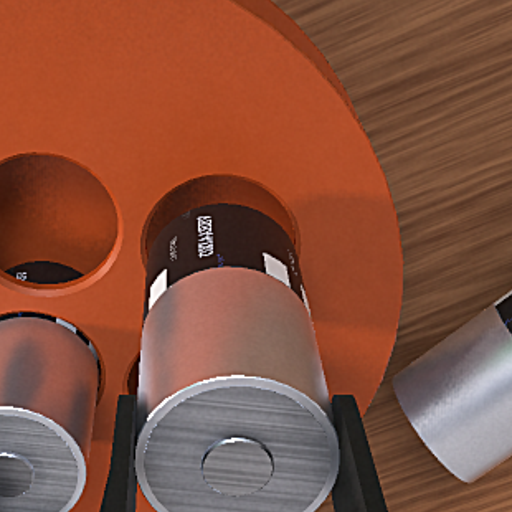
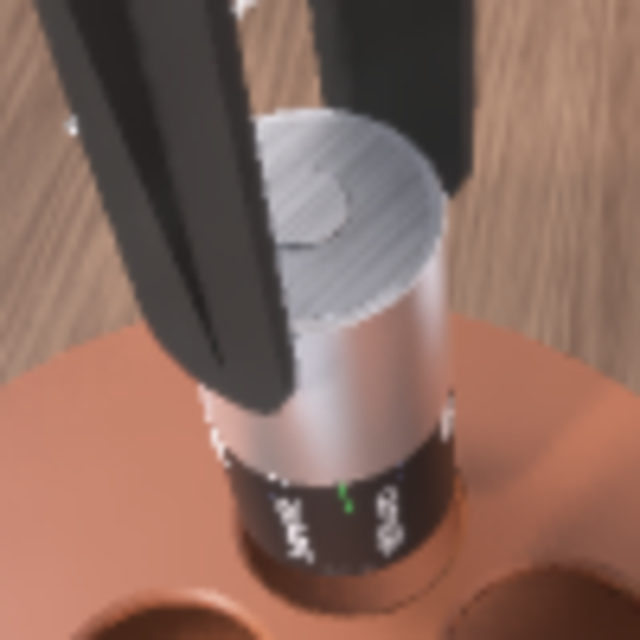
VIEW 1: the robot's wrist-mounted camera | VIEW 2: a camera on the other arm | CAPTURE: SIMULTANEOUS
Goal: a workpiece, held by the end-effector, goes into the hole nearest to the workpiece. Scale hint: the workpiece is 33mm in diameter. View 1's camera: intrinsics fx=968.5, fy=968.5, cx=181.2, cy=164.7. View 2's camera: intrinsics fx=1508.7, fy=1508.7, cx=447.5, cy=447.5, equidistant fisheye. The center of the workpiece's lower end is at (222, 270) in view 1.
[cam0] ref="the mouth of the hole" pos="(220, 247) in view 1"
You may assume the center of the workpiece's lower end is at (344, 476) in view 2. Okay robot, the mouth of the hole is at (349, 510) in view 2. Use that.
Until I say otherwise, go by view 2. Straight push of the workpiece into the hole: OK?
Yes. It's lined up and straight, so guide it straight in.
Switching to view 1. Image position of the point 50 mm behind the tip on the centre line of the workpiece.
(233, 418)
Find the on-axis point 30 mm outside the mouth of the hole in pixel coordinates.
(226, 319)
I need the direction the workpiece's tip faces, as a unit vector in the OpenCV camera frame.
[0.00, -0.40, 0.92]
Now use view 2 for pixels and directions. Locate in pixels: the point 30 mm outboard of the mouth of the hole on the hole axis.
(332, 407)
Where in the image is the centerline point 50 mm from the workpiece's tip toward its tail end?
(309, 271)
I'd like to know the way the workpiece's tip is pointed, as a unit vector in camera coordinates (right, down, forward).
[0.02, 0.50, 0.86]
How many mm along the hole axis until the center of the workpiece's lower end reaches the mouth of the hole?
11 mm
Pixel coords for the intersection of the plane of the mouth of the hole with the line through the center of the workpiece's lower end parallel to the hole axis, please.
(349, 510)
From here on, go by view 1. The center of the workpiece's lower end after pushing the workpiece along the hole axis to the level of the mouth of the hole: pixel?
(220, 247)
